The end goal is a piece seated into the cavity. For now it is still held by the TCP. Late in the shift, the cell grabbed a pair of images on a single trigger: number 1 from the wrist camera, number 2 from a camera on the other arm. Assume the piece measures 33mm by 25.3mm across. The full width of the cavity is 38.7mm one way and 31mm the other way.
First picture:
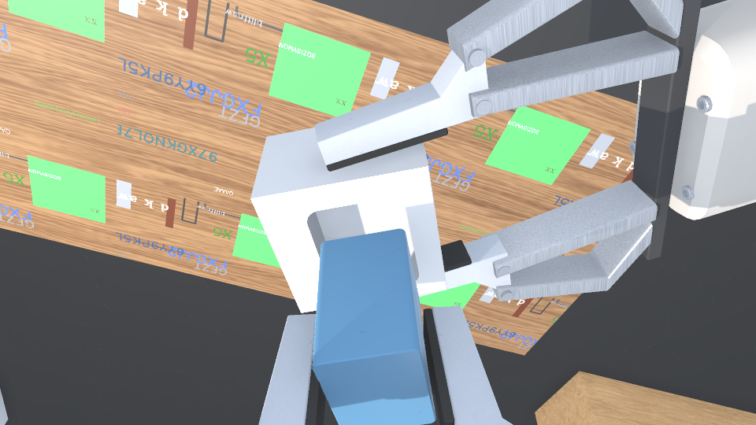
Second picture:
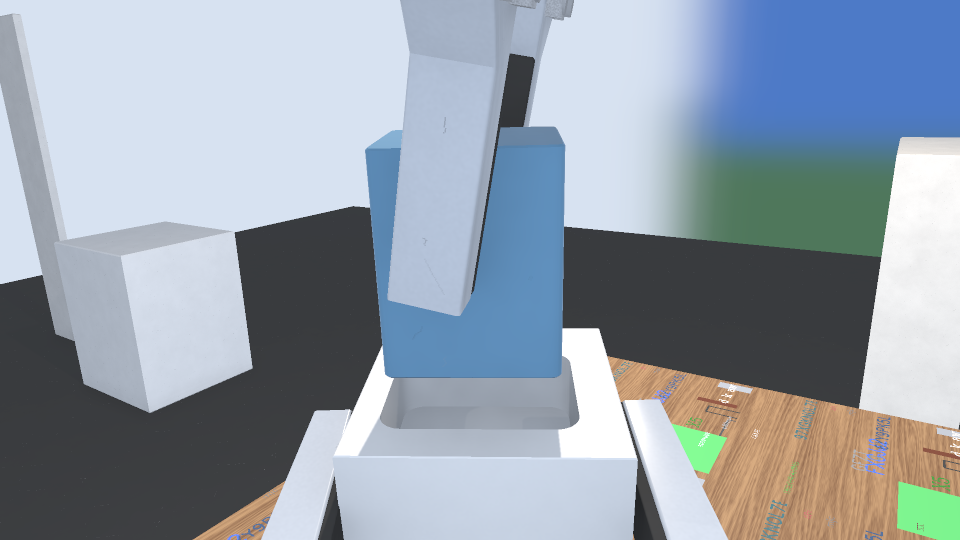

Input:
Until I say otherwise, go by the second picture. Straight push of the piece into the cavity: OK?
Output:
Yes. It's lined up and straight, so slide it straight in.
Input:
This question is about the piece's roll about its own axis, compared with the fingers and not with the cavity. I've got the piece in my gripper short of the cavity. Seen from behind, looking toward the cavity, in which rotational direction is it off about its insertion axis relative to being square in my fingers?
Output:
Counter-clockwise
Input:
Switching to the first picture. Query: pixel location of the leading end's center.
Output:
[372, 273]
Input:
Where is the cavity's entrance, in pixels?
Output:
[365, 250]
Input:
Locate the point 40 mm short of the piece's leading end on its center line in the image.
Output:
[377, 388]
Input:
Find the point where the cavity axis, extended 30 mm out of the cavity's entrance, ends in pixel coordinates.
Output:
[368, 323]
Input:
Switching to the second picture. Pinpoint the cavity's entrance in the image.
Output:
[481, 387]
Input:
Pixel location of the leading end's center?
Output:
[476, 348]
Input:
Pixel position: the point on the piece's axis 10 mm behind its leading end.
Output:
[474, 302]
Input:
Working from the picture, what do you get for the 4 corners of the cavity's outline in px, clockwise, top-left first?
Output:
[402, 353], [568, 353], [581, 429], [375, 428]
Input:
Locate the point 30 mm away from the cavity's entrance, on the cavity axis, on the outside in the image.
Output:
[477, 251]
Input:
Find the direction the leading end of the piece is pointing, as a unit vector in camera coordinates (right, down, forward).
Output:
[0.03, 0.94, 0.33]
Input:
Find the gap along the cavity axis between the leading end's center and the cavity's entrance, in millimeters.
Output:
10.0 mm
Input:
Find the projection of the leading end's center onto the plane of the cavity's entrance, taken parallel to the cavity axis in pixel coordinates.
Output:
[477, 391]
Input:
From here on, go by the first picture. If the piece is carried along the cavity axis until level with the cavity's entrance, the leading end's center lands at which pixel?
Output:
[371, 251]
